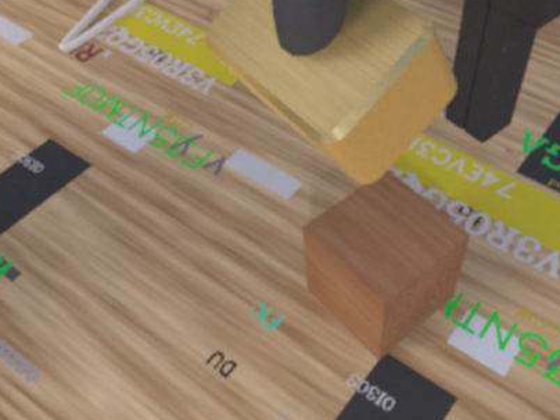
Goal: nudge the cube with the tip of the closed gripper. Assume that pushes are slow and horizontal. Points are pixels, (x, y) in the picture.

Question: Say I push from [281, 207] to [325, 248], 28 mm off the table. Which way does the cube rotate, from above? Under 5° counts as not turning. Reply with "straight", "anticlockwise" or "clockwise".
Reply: anticlockwise
